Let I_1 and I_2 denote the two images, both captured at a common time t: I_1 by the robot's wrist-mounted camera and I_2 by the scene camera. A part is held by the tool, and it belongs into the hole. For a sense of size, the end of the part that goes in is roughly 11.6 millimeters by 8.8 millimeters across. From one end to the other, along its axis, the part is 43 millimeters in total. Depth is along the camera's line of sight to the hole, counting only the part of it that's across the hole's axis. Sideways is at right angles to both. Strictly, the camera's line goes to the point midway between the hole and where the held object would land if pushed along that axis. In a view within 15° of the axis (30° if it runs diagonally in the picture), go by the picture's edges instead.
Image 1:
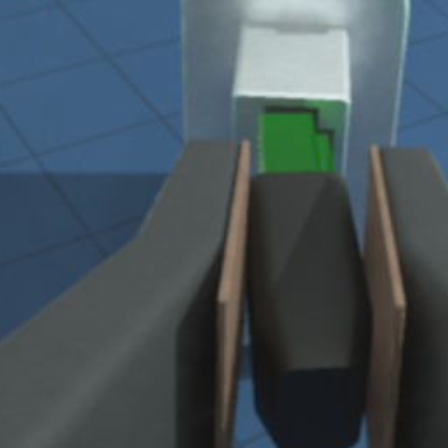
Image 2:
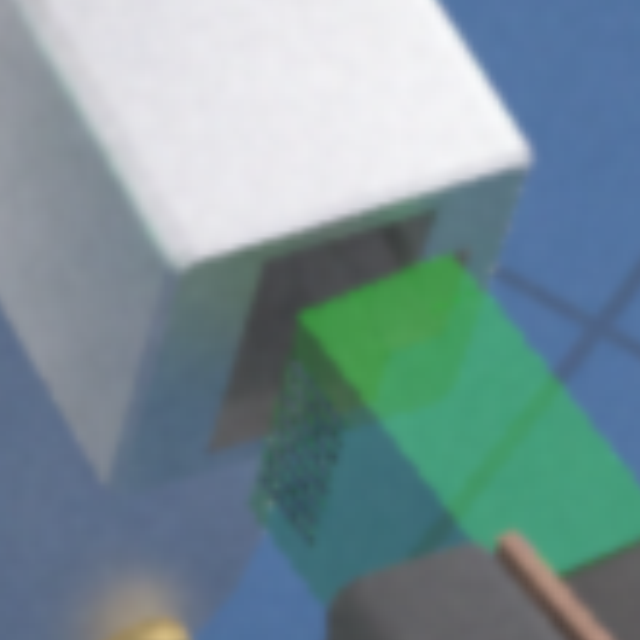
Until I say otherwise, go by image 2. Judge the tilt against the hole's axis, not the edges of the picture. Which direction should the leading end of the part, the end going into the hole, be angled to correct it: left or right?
right
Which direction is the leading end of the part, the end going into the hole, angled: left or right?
left
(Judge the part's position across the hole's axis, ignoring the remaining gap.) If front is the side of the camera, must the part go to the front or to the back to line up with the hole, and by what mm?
To the back, 1 mm.
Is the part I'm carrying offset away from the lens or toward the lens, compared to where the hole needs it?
It's offset toward the lens.
